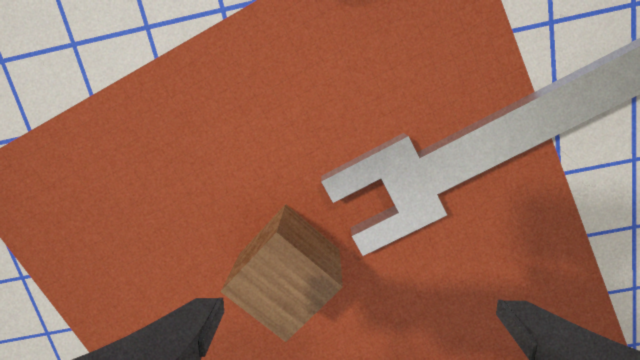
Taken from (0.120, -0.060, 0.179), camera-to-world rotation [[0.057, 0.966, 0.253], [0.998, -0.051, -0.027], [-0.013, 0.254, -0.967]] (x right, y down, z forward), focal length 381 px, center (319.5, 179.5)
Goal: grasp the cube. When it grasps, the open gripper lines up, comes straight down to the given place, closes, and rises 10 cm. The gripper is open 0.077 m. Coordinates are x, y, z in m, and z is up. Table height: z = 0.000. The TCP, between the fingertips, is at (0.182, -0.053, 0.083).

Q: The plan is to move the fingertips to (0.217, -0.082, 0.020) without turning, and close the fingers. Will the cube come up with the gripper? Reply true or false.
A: false

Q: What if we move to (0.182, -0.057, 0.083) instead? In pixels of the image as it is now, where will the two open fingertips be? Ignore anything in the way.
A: (210, 305) and (481, 307)
